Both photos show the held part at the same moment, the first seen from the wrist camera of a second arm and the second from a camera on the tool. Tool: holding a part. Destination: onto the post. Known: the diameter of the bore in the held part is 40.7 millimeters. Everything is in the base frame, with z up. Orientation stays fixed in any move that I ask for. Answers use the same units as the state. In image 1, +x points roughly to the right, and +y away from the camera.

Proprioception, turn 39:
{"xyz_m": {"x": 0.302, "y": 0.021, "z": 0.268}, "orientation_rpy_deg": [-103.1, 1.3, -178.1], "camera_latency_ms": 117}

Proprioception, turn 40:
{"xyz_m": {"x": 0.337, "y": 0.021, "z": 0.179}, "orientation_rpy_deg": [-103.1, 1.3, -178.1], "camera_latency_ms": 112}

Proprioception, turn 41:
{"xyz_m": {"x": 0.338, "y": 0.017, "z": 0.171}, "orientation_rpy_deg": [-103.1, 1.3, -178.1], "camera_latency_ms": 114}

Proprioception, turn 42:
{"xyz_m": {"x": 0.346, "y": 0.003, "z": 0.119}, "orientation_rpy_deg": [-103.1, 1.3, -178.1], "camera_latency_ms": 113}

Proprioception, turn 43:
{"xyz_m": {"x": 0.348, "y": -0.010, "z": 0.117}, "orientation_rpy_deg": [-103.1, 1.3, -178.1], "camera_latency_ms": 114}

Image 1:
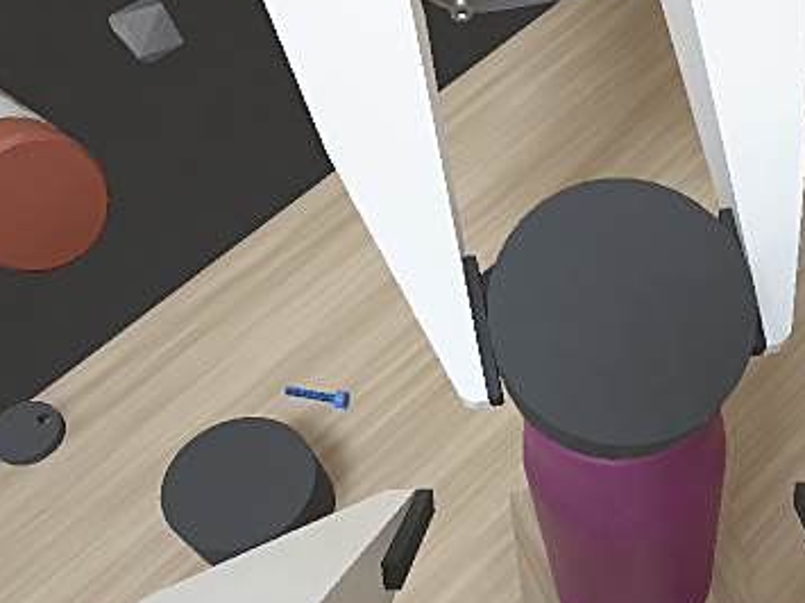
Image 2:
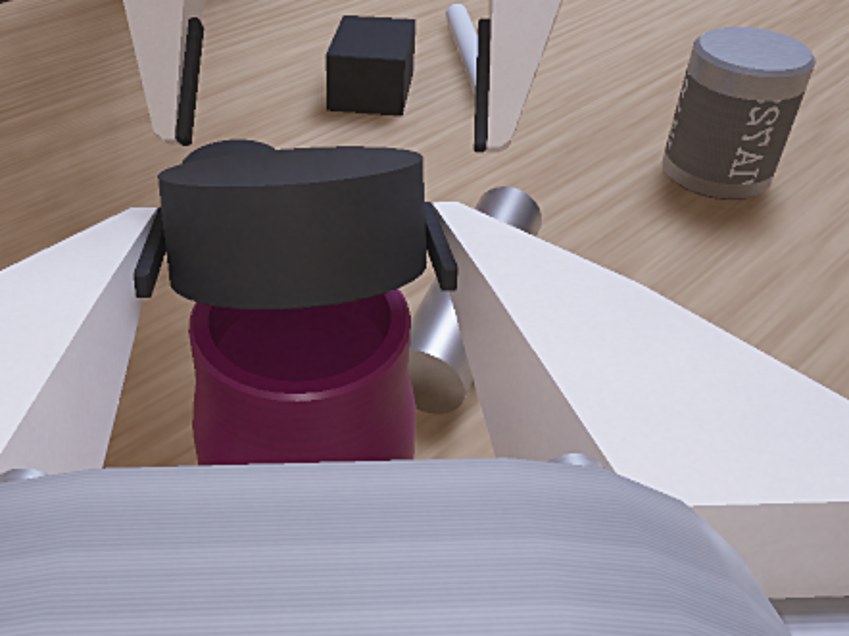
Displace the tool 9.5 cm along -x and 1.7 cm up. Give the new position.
{"x": 0.253, "y": -0.010, "z": 0.134}
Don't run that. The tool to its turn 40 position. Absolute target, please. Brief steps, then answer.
Now at {"x": 0.348, "y": -0.010, "z": 0.117}
Move by {"x": -0.011, "y": 0.031, "z": 0.062}
x: 0.348 - 0.011 = 0.337
y: -0.010 + 0.031 = 0.021
z: 0.117 + 0.062 = 0.179
So: {"x": 0.337, "y": 0.021, "z": 0.179}
